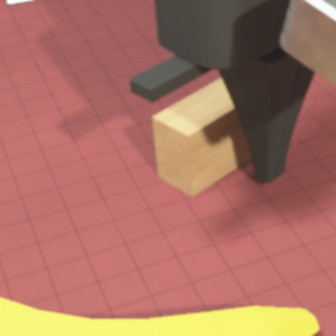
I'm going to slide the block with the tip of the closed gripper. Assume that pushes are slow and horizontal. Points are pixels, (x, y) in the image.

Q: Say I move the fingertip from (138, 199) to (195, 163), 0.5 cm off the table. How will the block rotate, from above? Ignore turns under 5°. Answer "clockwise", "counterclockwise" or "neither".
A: neither
